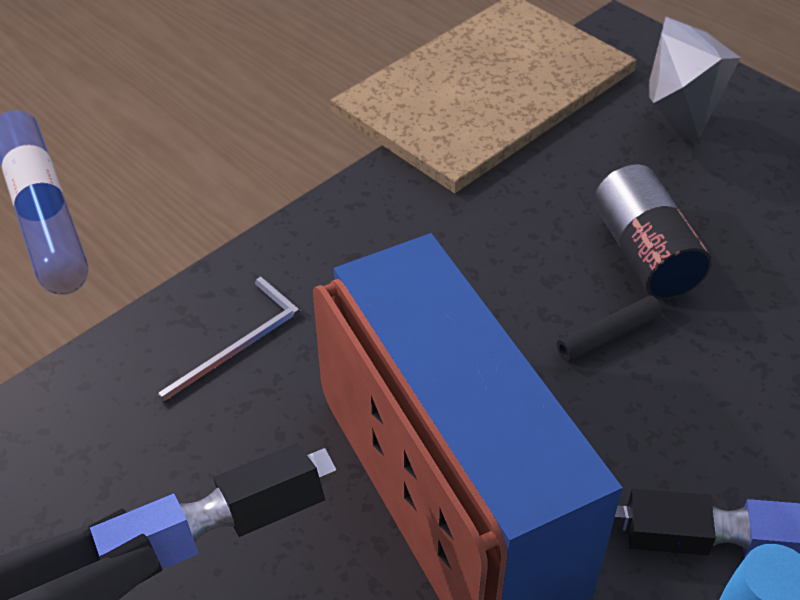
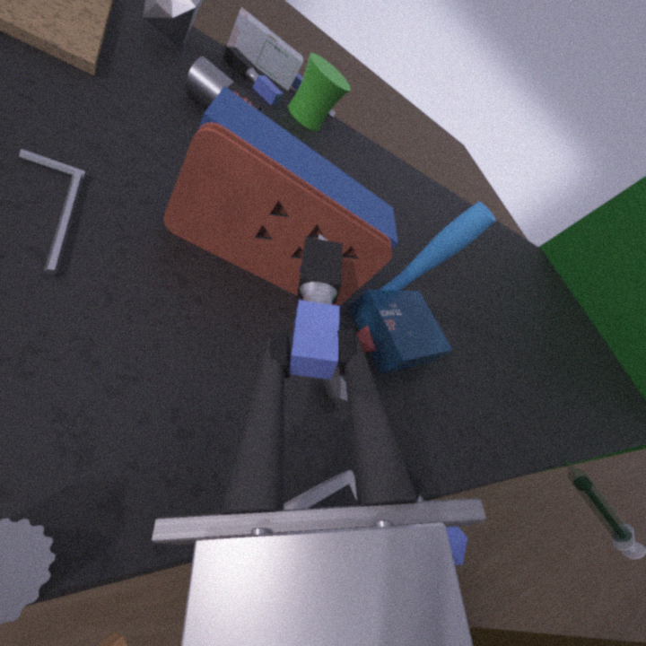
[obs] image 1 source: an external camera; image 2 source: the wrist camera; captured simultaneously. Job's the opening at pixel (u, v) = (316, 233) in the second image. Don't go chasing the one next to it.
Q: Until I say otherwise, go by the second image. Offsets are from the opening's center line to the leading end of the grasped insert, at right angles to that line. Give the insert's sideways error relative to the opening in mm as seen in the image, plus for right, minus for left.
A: +4.1 mm

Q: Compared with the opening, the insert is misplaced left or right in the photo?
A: Right

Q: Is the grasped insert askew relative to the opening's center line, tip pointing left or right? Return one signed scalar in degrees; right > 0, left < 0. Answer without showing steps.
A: 0.0

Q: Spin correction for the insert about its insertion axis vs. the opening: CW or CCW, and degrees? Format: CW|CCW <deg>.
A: CW 24.8

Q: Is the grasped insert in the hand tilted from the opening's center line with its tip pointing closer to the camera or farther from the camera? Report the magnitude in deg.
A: 0.0°

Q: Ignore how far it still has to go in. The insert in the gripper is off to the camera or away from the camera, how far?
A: To the camera, 15.2 mm.

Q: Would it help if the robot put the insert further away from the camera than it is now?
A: Yes

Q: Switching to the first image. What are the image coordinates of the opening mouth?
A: (408, 465)

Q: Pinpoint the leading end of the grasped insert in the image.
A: (330, 462)

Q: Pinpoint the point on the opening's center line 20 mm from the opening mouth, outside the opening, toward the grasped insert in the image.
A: (357, 487)

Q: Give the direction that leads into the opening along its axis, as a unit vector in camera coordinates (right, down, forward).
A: [0.89, -0.34, 0.30]

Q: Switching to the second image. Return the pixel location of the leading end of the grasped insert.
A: (322, 241)

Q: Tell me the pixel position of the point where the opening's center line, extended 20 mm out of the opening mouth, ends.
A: (314, 253)

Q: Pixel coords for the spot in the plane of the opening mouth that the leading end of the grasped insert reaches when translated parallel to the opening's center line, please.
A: (325, 212)

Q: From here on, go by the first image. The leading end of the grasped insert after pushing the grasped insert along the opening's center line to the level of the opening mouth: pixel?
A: (403, 432)
